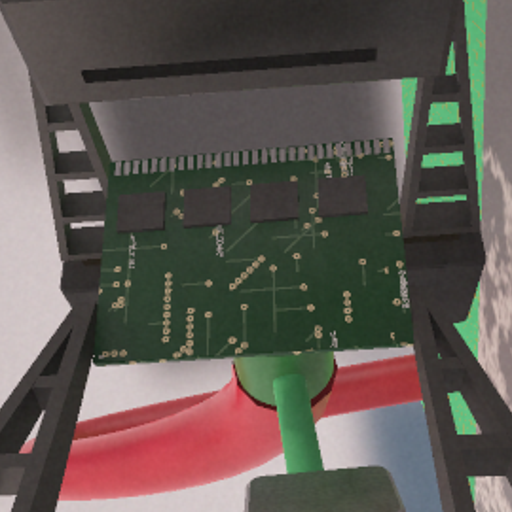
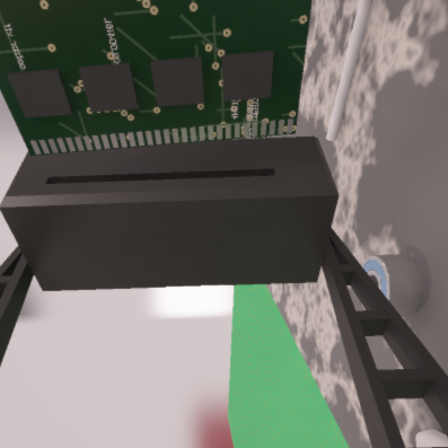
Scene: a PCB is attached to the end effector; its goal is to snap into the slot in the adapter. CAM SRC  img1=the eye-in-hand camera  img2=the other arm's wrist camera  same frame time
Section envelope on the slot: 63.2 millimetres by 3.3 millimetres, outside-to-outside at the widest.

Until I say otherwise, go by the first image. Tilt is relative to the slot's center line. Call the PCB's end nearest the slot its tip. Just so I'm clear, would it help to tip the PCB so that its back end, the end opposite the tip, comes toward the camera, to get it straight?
Yes

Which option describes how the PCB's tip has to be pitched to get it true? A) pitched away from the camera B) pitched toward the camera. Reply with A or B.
A

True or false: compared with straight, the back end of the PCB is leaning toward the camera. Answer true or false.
false

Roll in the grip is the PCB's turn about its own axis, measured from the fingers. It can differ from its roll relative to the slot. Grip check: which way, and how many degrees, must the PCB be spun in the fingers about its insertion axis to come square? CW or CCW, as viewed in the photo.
CW 2°

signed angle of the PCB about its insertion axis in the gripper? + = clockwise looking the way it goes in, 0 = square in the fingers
-2°

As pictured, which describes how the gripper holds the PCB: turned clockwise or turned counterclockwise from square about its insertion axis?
It's held turned counterclockwise from square.

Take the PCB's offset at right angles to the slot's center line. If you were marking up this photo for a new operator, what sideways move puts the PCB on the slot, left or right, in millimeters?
Left, 4 mm

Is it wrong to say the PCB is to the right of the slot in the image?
No

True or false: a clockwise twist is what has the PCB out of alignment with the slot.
False

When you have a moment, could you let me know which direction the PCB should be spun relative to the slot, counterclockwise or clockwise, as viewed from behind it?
Clockwise

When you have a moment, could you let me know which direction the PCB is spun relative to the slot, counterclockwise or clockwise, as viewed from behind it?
Counterclockwise

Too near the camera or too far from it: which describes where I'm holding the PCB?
Too far from it.
